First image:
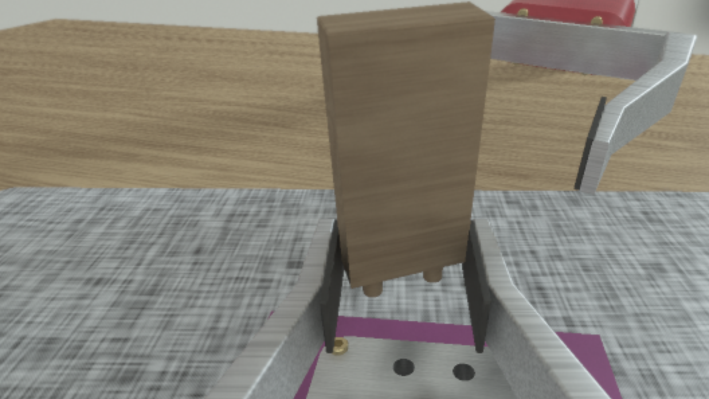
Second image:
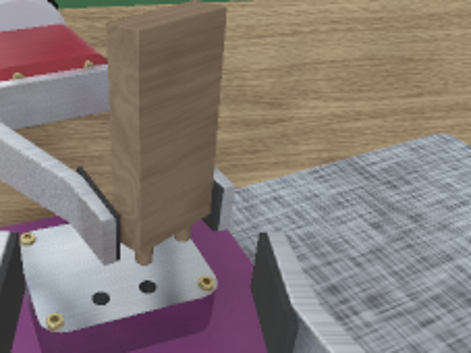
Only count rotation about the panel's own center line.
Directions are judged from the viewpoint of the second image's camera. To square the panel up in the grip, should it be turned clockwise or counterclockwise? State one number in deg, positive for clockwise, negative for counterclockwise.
17.8

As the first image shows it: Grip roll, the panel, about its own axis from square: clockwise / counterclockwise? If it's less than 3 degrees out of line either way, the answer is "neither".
counterclockwise

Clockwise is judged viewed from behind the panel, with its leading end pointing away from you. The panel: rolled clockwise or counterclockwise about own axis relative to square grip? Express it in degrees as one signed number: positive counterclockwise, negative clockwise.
17.8

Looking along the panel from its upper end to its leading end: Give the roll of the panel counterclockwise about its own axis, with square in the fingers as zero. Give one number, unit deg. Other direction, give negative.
17.8
